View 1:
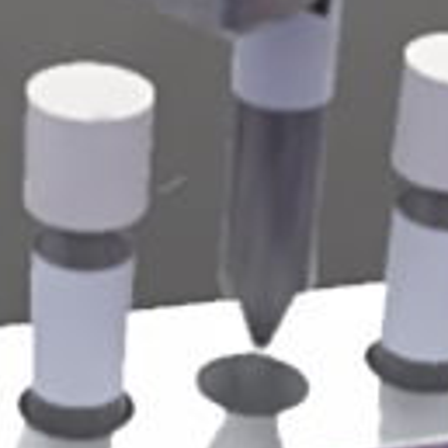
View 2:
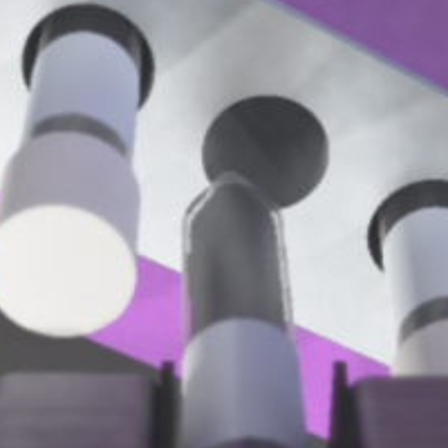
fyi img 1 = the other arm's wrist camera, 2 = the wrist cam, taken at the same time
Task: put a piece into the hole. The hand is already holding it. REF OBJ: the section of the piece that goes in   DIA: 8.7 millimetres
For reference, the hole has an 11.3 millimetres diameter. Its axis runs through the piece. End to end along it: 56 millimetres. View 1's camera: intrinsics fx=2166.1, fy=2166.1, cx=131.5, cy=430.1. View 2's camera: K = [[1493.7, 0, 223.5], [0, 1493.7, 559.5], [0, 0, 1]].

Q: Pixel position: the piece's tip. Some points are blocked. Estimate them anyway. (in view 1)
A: (260, 351)
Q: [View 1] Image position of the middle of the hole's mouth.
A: (252, 383)
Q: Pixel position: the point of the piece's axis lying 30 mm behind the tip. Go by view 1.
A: (284, 61)
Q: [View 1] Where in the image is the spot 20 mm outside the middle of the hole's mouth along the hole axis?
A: (271, 193)
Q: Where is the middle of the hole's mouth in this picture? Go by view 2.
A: (265, 155)
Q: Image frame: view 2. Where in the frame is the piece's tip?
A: (229, 182)
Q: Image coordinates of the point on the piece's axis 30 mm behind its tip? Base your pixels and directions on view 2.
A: (242, 387)
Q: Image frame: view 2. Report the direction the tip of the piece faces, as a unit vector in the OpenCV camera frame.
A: [-0.03, -0.69, 0.73]
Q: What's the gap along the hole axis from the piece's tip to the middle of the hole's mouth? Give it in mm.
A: 1.2 mm
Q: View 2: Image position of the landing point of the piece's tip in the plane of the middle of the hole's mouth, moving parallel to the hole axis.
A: (229, 175)
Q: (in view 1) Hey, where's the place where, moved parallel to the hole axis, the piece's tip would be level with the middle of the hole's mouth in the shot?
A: (259, 362)
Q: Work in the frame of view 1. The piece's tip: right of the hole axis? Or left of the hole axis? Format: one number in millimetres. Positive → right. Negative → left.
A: 0.4
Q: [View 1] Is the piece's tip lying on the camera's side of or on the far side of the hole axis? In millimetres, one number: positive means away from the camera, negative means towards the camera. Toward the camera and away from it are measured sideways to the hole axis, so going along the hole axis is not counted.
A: 3.7
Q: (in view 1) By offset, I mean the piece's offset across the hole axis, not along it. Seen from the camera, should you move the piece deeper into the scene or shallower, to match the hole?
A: Shallower
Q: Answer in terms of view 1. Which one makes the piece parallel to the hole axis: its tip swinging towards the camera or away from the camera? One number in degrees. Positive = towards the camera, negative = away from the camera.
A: 1
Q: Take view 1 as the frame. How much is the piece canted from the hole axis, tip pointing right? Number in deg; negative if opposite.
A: 1
